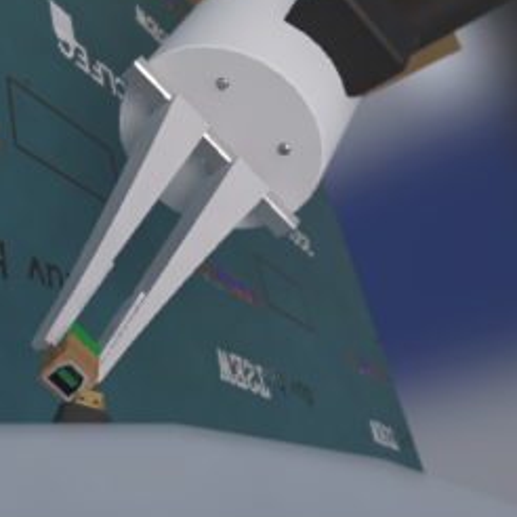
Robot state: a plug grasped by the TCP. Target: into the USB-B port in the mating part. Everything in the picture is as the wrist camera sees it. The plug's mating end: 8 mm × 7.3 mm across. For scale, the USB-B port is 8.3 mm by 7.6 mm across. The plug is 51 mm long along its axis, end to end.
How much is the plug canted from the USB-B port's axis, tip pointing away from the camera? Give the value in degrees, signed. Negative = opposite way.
1

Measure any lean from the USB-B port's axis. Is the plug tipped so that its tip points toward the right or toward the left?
Its tip points toward the right.

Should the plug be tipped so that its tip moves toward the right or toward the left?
Its tip should move toward the left.

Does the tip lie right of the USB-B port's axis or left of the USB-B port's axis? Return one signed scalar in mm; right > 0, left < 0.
6.5

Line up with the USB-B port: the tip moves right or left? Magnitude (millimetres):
6.5 mm left

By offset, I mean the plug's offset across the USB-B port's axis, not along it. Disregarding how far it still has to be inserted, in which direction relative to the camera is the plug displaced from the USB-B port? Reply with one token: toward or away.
toward

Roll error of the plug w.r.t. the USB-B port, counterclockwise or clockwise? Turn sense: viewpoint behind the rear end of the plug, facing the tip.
Counterclockwise

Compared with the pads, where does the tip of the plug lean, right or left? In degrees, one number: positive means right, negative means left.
9
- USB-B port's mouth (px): (67, 379)
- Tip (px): (88, 403)
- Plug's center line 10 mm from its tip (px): (83, 421)
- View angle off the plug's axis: 27°
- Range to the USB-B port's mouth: 20.5 cm
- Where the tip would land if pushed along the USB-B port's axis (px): (92, 371)
